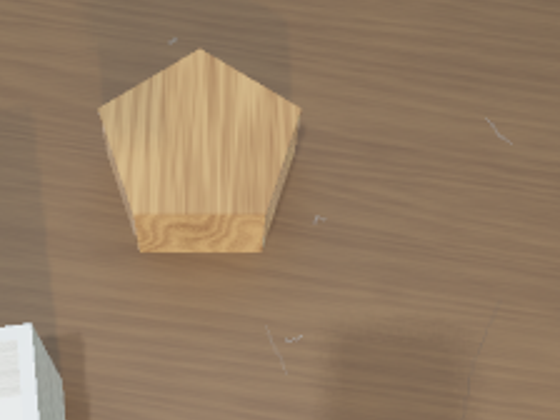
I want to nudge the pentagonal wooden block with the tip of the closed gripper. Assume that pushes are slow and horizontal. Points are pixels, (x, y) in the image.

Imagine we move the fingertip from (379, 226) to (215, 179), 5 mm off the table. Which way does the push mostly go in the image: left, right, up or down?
left

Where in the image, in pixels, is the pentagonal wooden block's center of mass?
(200, 159)

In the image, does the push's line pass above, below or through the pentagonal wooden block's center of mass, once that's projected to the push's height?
Through it

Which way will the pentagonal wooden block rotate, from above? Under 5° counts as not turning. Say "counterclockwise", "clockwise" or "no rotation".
no rotation
